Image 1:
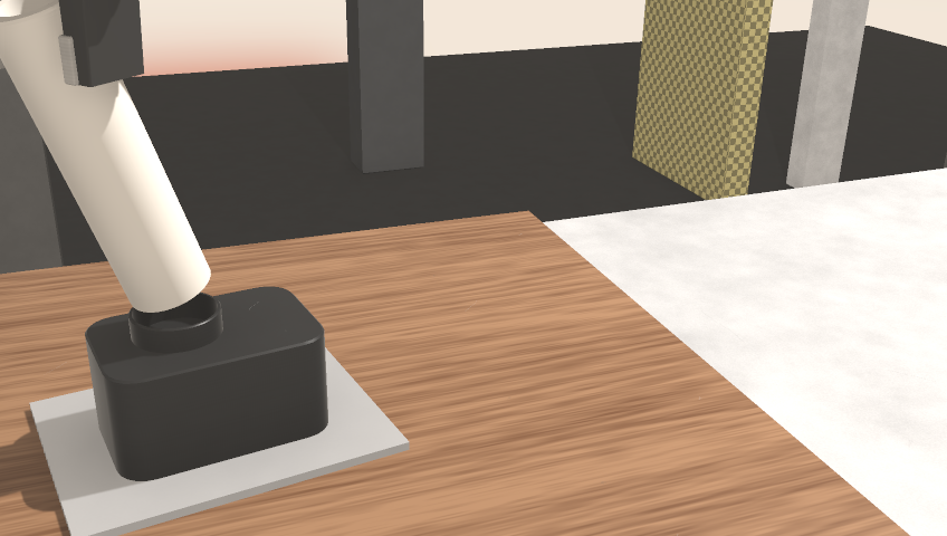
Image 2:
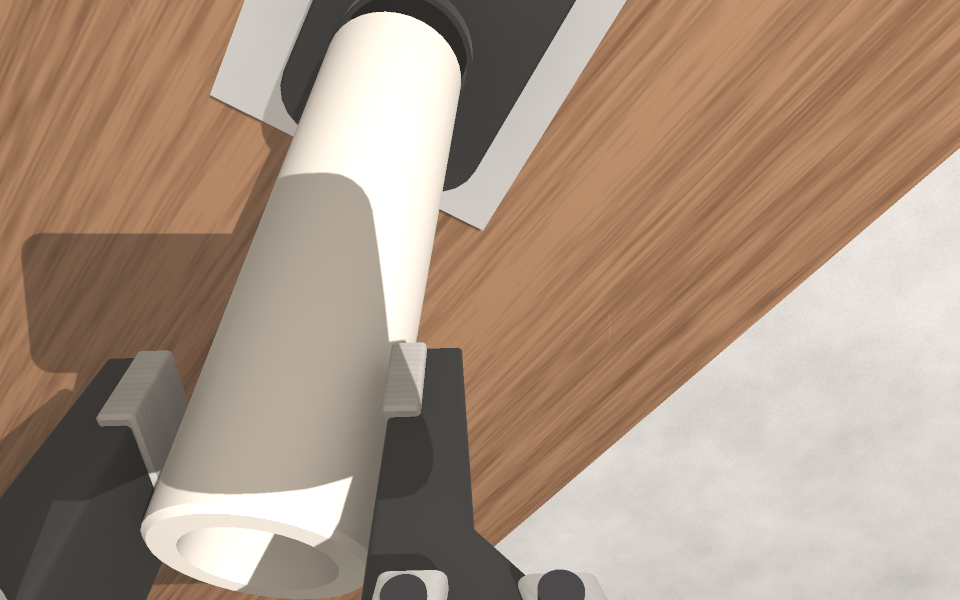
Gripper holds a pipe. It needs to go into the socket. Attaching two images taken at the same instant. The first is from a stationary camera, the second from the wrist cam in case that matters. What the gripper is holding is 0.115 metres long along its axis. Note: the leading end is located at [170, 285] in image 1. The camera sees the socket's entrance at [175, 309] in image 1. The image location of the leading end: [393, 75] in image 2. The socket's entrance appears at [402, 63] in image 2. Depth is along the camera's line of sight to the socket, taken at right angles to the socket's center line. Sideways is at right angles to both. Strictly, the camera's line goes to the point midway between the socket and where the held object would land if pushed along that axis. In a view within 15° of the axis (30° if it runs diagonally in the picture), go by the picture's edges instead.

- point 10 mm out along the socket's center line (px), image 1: [172, 285]
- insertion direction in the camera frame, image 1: [-0.02, 0.91, 0.41]
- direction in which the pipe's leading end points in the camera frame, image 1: [0.21, 0.79, 0.58]
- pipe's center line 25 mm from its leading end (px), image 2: [375, 142]
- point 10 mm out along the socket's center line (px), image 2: [398, 75]
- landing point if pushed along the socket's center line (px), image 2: [397, 63]
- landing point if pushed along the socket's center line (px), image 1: [173, 308]
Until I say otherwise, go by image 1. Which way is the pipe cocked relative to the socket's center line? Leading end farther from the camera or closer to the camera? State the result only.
farther
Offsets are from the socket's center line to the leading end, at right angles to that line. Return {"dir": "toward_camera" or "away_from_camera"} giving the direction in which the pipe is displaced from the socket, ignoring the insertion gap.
{"dir": "away_from_camera"}
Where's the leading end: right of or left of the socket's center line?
left
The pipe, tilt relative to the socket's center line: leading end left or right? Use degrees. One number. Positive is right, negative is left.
16
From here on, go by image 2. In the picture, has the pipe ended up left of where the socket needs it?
Yes
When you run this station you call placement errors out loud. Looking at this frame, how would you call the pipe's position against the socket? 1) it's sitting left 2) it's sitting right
1
